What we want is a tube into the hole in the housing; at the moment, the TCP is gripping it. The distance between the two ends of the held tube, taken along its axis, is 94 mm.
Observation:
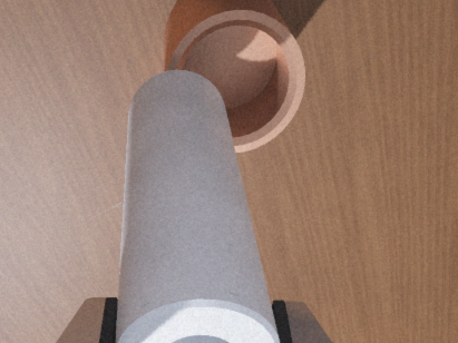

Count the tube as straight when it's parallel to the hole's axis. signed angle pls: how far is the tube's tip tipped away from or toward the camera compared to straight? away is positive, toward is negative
-2°

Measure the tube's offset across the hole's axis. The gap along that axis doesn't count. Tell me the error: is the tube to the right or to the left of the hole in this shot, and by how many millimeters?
To the left, 18.7 millimeters

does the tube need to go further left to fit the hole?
no

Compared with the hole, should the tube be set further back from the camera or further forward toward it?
Further forward
